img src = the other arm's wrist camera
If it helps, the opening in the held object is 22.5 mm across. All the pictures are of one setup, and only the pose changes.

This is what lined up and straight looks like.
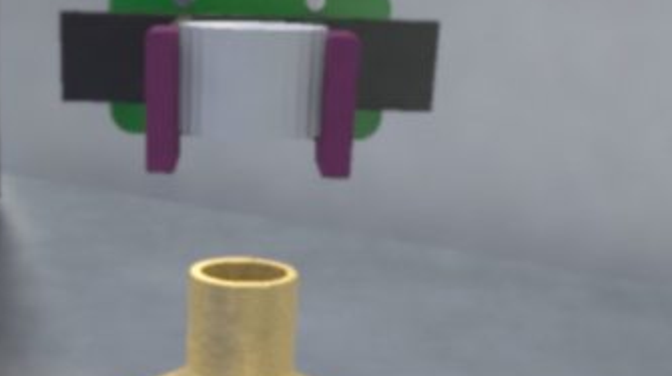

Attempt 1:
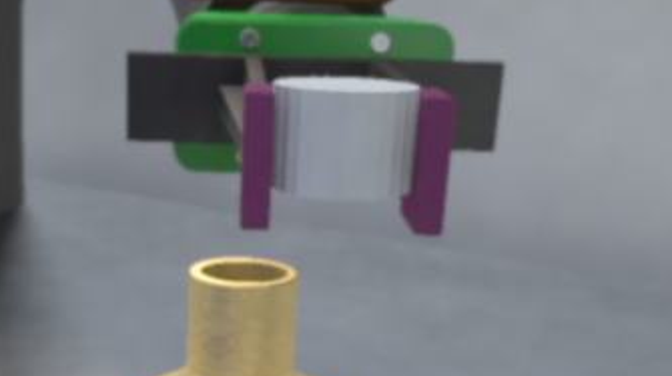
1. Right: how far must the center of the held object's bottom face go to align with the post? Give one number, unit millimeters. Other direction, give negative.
-17.4
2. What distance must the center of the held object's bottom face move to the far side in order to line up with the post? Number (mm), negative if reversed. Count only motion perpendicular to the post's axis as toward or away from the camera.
+0.1
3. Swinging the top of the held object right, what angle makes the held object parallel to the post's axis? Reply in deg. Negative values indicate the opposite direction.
0
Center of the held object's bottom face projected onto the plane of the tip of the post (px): (333, 275)

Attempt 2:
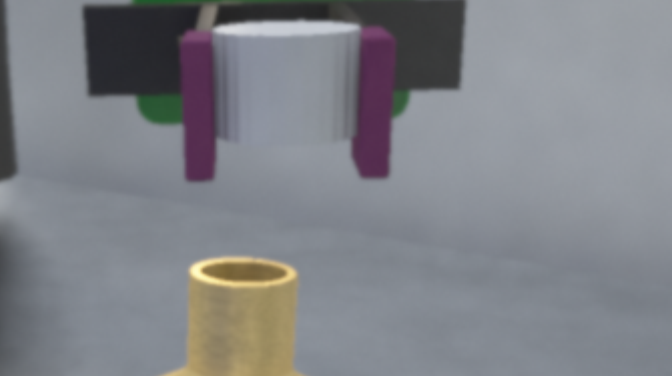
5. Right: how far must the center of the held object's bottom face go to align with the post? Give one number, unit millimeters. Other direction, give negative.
-6.8
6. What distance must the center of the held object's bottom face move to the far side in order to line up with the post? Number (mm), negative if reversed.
-0.4
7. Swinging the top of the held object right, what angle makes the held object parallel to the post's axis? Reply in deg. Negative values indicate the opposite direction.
+3
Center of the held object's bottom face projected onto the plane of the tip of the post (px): (278, 272)

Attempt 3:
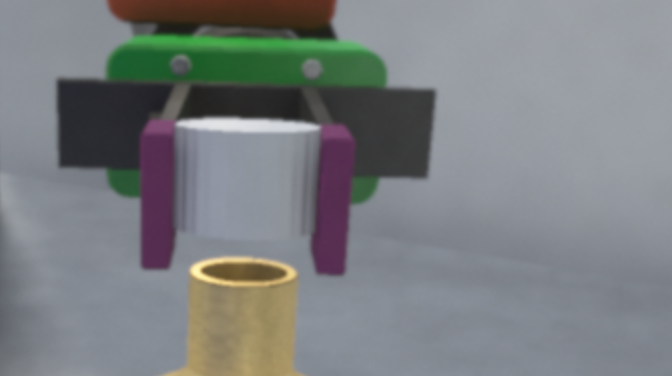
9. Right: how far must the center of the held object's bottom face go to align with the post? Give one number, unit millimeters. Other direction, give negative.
+0.3
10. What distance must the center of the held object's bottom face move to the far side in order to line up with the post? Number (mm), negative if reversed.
+6.4
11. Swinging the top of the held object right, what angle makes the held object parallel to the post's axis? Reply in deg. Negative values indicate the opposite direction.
0
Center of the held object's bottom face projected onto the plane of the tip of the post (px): (242, 280)

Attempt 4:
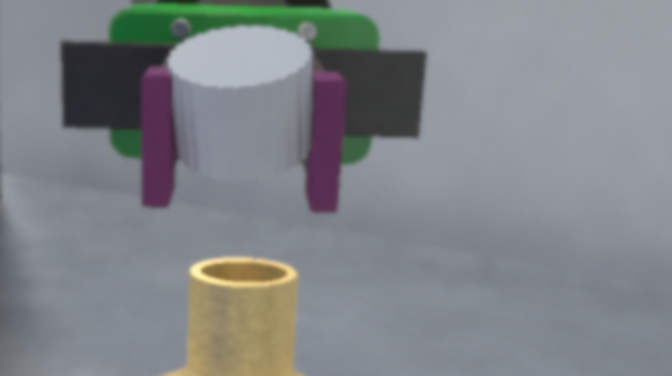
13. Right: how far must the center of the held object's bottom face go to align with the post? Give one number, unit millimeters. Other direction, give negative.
+0.7
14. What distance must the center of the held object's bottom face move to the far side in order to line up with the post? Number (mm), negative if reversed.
-10.0
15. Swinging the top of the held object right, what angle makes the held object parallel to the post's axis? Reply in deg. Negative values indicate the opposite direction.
+5
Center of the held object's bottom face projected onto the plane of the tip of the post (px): (240, 259)

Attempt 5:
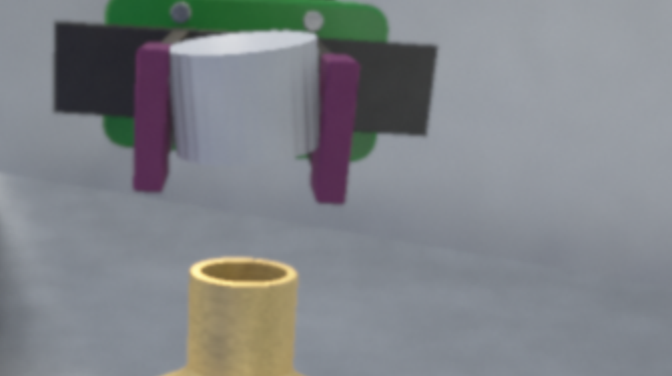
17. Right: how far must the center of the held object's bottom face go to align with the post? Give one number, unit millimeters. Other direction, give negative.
0.0
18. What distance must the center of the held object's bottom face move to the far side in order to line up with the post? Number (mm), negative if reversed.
+4.2
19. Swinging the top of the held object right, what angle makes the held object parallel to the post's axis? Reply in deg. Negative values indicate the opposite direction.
+6
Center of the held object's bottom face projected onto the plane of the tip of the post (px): (243, 277)

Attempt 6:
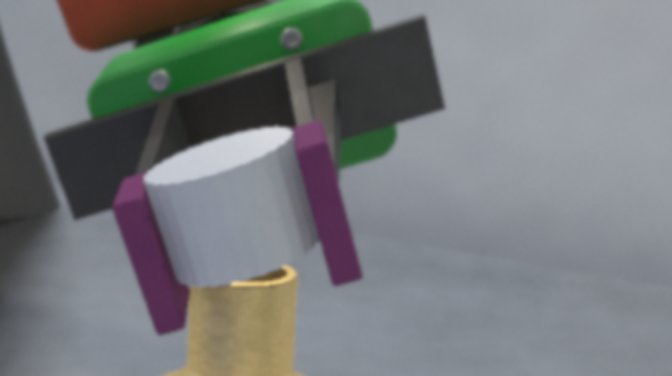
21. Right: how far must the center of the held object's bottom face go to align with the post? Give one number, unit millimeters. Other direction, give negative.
-0.7
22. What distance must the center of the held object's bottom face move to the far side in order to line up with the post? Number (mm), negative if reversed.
+18.4
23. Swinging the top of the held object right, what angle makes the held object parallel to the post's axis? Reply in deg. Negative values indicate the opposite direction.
+19
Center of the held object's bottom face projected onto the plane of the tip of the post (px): (246, 297)

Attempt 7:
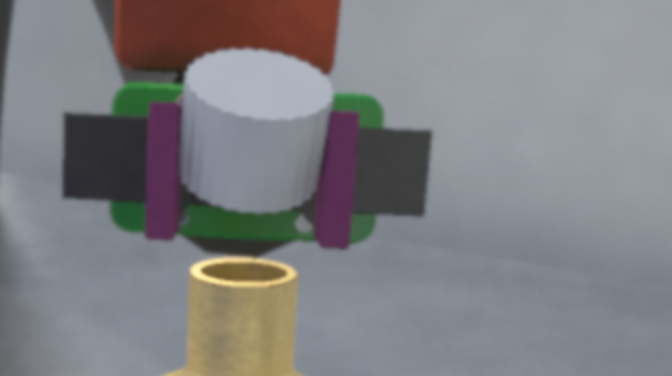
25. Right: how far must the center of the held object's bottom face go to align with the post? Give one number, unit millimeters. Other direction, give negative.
0.0
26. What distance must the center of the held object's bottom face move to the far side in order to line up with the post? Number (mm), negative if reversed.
0.0
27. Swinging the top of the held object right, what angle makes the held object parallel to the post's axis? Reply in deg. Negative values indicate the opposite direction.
-5
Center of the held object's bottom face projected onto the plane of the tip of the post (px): (243, 271)
